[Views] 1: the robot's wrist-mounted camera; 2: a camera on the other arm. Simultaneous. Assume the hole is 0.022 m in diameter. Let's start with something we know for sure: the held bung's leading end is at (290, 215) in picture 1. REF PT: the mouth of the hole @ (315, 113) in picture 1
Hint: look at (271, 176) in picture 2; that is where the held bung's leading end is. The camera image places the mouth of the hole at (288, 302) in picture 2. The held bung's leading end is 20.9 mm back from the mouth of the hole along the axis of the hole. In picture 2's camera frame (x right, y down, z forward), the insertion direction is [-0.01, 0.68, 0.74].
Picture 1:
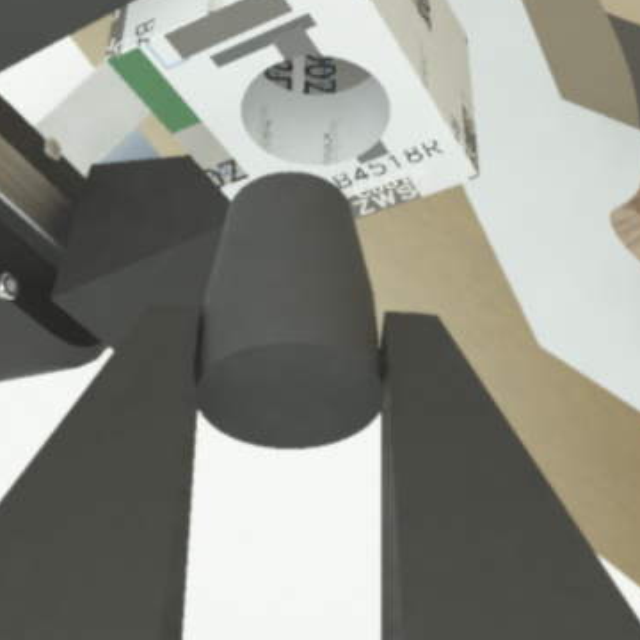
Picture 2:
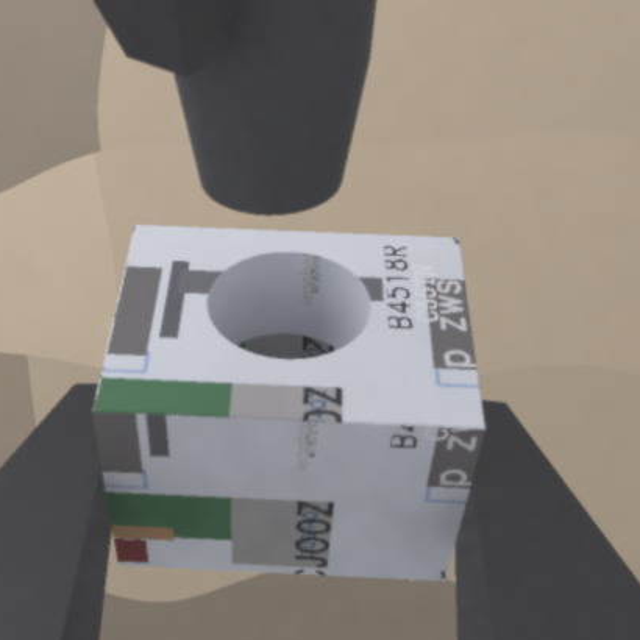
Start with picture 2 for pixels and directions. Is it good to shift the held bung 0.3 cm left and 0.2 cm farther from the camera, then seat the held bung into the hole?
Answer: Not yet. That move goes the wrong way. Tilt the held bung's rear end 3° closer to the camera, pivoting on its leading end. Move the held bung 0.3 cm right and 0.2 cm farther from the camera. Then slide it straight in.
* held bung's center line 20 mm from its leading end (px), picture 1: (290, 332)
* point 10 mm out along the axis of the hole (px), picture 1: (314, 163)
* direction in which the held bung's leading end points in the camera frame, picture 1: [0.01, -0.80, 0.60]
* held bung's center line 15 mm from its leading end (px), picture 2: (270, 51)
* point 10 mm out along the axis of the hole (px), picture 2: (291, 241)
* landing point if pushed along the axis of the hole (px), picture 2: (268, 312)
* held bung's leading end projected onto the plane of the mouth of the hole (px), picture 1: (294, 106)
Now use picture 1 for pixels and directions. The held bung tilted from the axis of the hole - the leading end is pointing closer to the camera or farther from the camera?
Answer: farther
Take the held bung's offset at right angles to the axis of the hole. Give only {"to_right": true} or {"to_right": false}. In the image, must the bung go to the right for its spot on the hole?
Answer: {"to_right": true}
